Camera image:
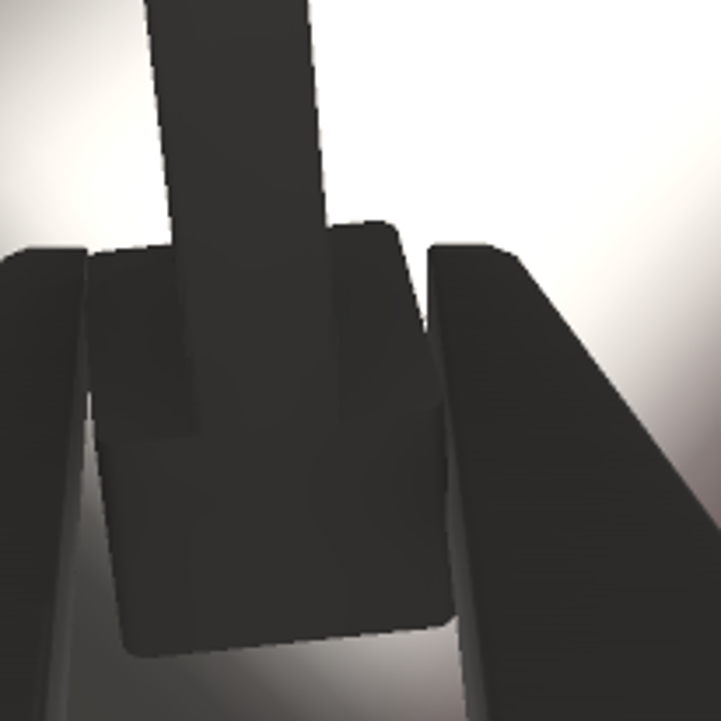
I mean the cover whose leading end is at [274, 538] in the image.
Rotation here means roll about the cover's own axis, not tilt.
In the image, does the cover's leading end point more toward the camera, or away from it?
Away
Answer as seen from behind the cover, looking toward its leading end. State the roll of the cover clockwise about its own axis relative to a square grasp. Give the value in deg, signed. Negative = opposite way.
-5
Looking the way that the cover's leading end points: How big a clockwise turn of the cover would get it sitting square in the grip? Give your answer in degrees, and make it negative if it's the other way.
5
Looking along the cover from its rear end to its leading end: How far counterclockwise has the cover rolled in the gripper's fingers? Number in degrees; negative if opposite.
5
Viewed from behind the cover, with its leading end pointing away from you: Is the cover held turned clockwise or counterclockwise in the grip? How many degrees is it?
5° counterclockwise
